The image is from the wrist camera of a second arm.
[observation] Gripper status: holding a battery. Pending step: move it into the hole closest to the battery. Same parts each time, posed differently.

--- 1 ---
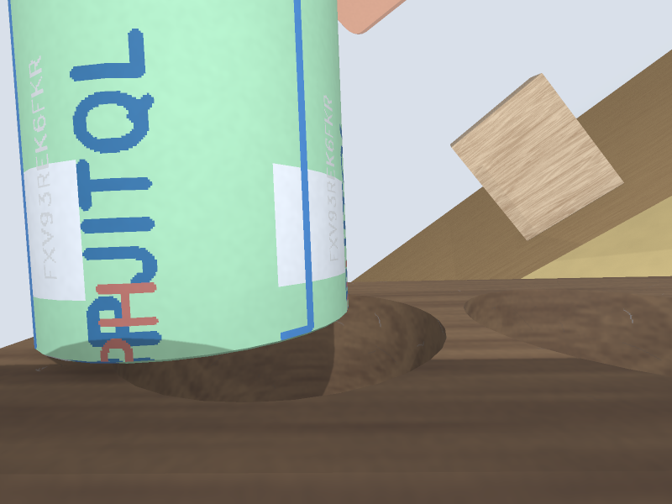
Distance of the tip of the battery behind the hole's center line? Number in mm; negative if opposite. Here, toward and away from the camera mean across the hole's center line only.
4.6
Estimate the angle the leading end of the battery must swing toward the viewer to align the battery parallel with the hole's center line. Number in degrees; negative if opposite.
-2
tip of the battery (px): [215, 314]
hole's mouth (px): [290, 322]
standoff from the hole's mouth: 0.7 mm

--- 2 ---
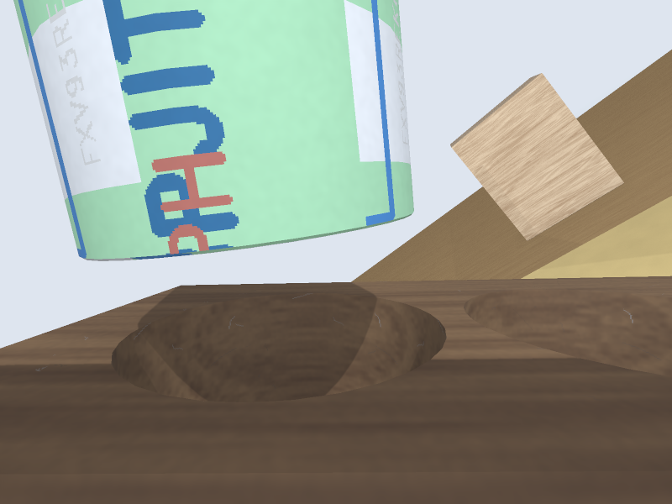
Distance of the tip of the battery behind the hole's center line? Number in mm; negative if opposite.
-0.4
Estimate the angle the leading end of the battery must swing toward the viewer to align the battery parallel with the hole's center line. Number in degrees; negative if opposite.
5
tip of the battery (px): [264, 230]
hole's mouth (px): [290, 322]
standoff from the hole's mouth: 11.0 mm

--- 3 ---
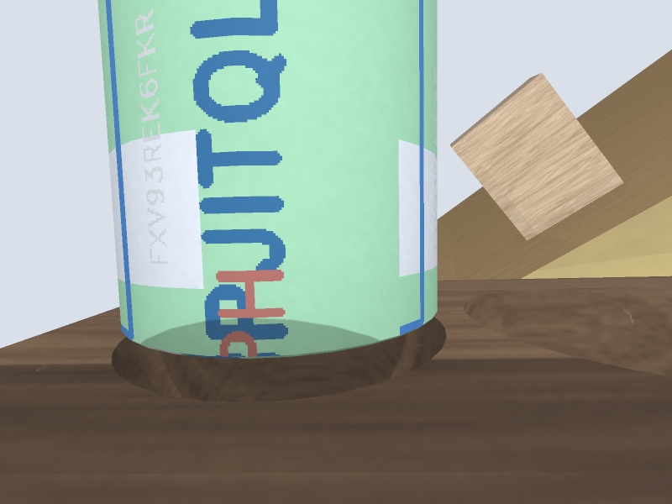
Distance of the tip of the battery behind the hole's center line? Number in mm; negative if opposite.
0.0
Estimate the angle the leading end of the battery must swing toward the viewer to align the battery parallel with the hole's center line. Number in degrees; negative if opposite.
0
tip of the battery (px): [290, 304]
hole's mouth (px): [290, 322]
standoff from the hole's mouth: 2.2 mm

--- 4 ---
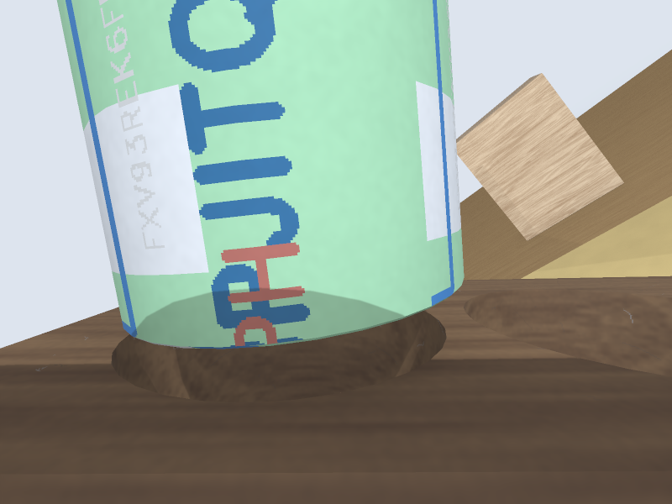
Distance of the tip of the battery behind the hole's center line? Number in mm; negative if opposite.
-2.6
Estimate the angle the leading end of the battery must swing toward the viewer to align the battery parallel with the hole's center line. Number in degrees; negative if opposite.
3
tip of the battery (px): [302, 284]
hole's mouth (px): [290, 322]
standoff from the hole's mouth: 4.9 mm

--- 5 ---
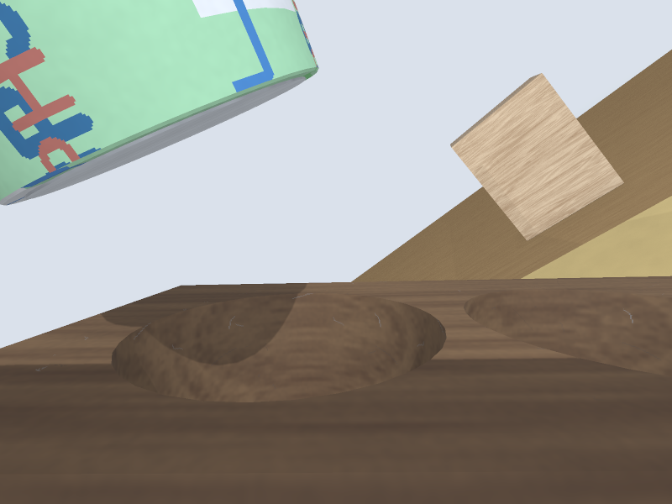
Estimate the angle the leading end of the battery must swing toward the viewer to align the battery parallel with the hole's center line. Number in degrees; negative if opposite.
16
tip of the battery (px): [181, 135]
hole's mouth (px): [290, 322]
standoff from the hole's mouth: 21.5 mm

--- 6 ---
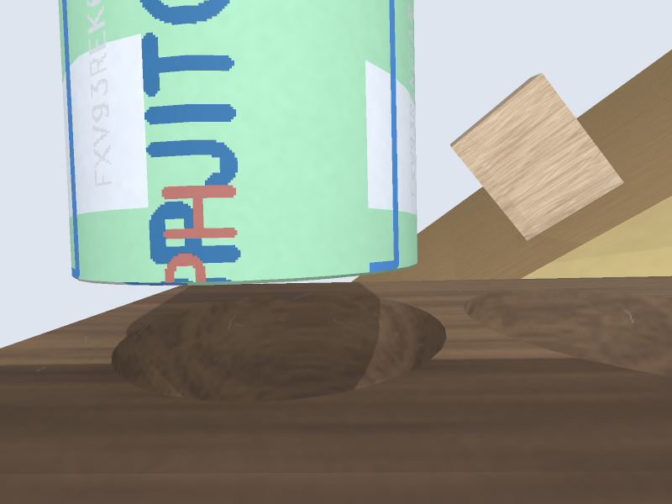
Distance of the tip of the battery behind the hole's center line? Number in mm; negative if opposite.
-1.2
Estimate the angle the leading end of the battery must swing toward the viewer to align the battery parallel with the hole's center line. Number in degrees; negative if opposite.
-2
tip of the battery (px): [264, 267]
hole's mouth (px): [290, 322]
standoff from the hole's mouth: 6.9 mm

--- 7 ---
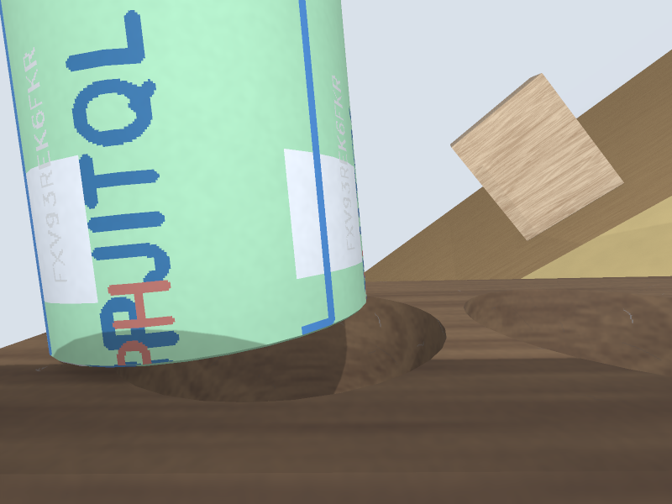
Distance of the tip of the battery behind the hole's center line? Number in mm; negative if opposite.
2.9
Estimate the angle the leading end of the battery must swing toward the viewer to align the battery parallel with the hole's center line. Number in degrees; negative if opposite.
-2
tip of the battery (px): [230, 311]
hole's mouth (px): [290, 322]
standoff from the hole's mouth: 1.2 mm

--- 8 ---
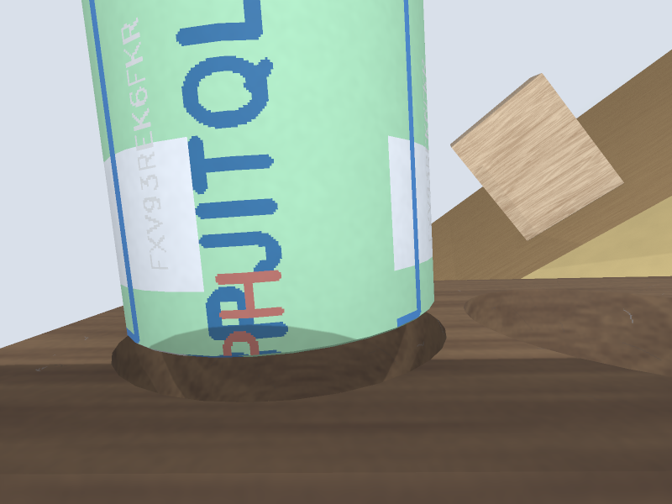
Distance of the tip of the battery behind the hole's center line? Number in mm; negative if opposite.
0.8
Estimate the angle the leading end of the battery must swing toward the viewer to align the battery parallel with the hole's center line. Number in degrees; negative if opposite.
1
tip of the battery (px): [290, 300]
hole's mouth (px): [290, 322]
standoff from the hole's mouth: 2.5 mm
